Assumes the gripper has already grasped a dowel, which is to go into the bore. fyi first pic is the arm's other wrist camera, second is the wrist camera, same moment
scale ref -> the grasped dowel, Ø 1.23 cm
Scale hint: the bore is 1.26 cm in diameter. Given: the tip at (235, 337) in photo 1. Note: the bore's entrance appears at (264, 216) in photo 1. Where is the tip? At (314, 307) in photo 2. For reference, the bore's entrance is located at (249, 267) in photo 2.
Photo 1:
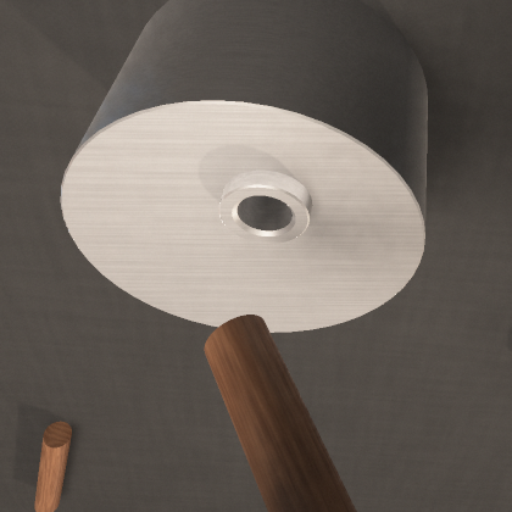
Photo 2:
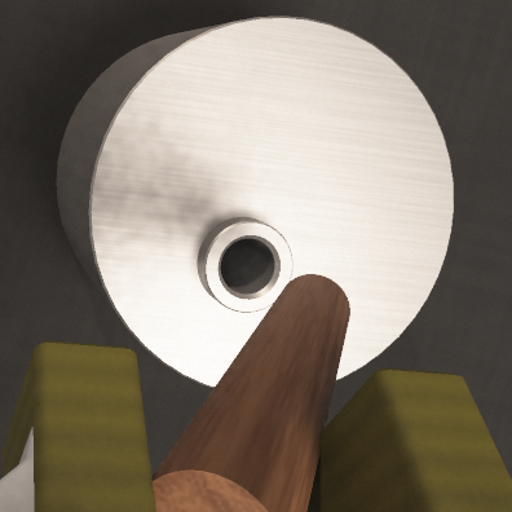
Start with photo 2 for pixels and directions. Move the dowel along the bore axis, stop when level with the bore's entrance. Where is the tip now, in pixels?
(248, 267)

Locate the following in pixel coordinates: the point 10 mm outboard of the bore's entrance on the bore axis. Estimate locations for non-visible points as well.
(268, 279)

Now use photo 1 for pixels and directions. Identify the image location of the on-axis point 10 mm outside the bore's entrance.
(255, 252)

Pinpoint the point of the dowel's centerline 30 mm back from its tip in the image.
(296, 475)

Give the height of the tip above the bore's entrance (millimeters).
30.2 mm

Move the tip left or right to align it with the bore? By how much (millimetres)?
Left, 0.2 mm

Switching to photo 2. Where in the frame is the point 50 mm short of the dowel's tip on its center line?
(276, 392)

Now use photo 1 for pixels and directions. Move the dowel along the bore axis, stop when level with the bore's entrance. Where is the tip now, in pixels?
(264, 216)
